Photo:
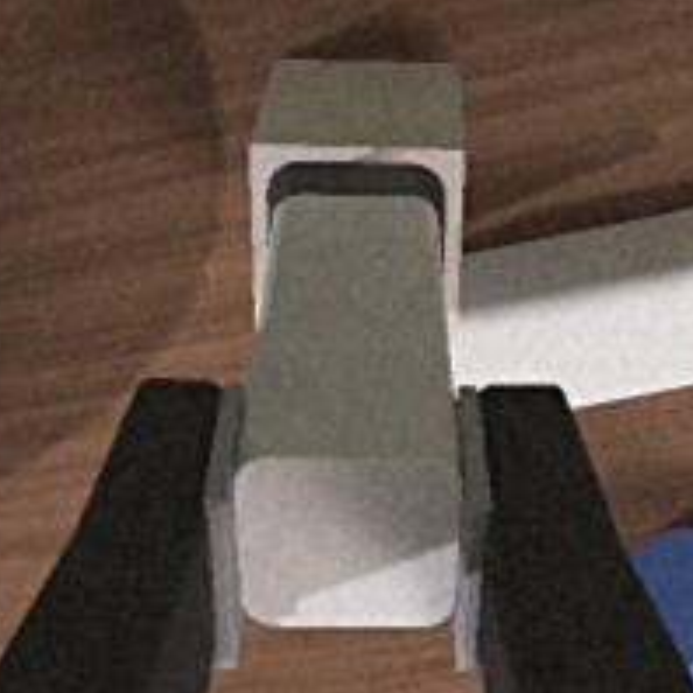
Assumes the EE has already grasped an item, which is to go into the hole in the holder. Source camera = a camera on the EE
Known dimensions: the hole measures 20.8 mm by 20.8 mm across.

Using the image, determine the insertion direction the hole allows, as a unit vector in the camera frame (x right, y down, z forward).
[0.04, -0.40, 0.91]

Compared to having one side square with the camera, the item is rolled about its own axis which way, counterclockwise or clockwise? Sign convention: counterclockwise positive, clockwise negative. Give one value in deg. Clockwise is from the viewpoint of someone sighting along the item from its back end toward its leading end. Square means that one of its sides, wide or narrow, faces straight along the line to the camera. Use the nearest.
+1

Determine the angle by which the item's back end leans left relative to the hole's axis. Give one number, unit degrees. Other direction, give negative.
-2

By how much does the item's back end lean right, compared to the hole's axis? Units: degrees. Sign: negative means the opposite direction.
+2

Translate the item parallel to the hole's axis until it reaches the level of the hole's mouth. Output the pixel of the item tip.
(356, 257)

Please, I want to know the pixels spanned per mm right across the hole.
8.5

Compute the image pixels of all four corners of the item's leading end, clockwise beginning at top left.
(272, 194), (438, 195), (433, 338), (275, 336)

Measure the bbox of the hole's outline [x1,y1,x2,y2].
[265, 159, 448, 320]

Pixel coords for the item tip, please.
(355, 268)

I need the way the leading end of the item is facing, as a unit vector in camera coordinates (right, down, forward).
[0.01, -0.38, 0.92]

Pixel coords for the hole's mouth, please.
(356, 242)

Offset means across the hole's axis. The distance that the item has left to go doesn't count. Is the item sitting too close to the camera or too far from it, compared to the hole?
Too far

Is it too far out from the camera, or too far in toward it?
Too far out from the camera, 2.1 mm.

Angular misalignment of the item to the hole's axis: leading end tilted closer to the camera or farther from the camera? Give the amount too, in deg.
Farther, 2°

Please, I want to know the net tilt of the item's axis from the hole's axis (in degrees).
3°
